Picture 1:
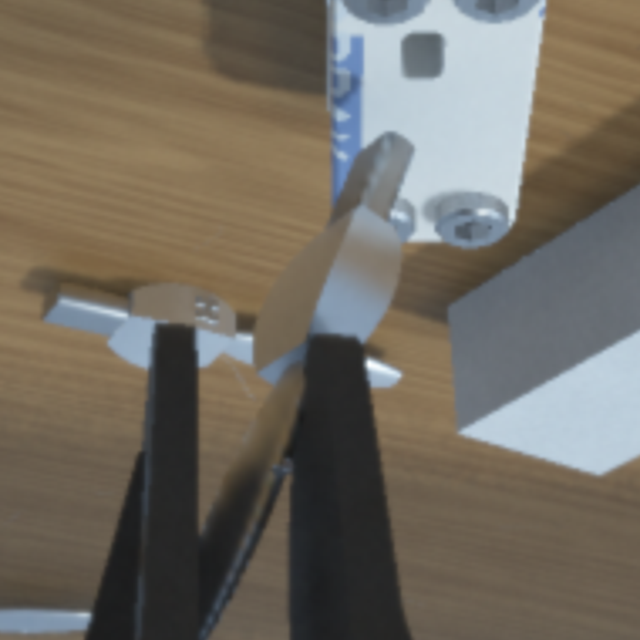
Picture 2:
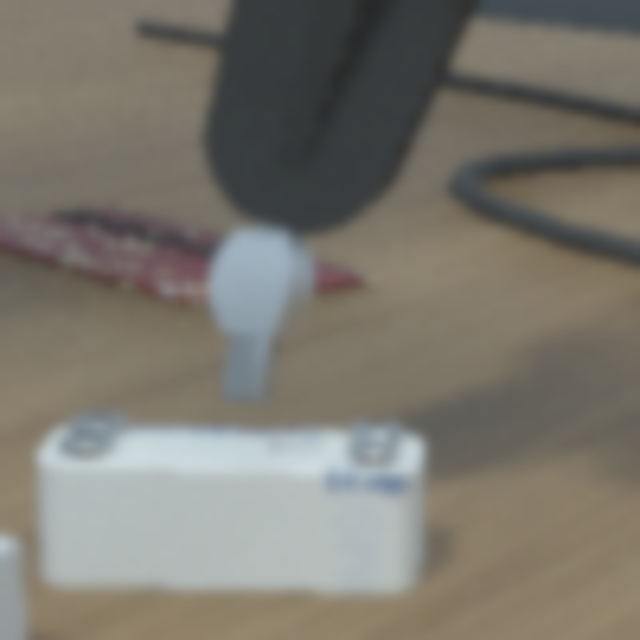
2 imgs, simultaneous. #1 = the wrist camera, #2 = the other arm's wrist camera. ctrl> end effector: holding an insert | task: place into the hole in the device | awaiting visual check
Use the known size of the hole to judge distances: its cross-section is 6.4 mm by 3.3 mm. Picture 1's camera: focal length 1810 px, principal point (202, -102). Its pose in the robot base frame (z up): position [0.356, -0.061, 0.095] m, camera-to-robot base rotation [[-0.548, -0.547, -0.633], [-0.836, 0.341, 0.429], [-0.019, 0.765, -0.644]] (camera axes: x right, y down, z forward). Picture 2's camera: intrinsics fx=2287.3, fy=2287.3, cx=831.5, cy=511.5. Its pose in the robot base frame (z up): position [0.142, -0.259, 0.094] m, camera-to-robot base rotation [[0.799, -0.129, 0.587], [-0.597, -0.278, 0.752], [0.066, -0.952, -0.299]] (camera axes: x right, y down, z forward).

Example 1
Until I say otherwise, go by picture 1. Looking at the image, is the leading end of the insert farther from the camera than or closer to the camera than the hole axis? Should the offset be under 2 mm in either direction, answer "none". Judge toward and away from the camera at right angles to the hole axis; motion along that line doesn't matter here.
Farther
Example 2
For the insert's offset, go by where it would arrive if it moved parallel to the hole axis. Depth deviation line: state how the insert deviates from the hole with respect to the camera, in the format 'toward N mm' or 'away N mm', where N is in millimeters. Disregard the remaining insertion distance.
away 5.9 mm
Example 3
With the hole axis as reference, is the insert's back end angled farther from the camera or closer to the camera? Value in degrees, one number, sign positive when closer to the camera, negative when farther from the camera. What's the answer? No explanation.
+8
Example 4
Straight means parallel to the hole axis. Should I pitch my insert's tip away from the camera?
No.
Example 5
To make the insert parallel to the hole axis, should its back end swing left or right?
Right
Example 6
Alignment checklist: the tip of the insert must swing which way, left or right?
left
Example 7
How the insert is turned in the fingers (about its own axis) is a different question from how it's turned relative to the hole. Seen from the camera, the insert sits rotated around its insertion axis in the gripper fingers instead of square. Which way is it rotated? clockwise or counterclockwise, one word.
clockwise
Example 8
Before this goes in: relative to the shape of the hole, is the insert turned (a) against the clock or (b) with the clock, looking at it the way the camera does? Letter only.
b
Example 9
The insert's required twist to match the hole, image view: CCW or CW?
CCW
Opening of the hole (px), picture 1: (422, 56)
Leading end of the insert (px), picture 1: (385, 151)
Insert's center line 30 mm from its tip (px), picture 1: (249, 487)
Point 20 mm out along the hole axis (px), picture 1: (440, 292)
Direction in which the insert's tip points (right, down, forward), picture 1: [0.37, -0.65, 0.66]
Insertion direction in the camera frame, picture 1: [0.02, -0.76, 0.64]
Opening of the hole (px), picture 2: (294, 447)
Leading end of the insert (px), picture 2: (245, 401)
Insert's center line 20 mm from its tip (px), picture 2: (268, 238)
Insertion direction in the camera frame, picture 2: [-0.07, 0.95, 0.30]
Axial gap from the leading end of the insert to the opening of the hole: 4.7 mm
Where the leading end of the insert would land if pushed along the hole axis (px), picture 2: (245, 438)
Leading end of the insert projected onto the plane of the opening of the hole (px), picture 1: (383, 101)
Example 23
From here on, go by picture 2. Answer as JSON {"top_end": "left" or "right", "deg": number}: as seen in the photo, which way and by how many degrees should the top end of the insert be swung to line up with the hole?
{"top_end": "left", "deg": 8}
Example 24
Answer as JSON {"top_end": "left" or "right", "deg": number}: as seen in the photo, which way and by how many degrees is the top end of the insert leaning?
{"top_end": "right", "deg": 8}
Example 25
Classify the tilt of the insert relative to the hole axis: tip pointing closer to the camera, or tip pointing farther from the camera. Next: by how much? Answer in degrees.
Closer, 20°
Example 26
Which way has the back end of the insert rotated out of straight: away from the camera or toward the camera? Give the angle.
Away from the camera, 20°
